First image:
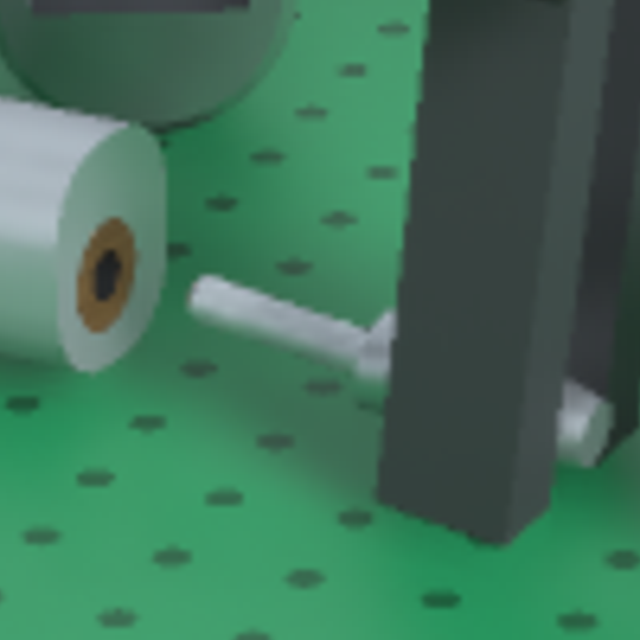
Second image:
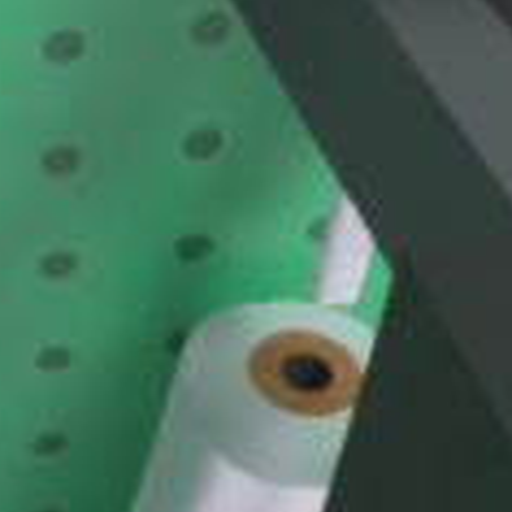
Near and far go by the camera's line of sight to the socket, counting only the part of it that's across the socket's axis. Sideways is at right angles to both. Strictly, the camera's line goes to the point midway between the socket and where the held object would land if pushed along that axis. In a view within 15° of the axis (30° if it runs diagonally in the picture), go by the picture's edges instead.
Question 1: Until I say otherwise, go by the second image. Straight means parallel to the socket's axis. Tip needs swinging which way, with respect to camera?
Away from the camera.
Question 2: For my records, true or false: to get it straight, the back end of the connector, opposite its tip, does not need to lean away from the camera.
True
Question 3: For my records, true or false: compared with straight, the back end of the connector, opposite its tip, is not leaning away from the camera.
False
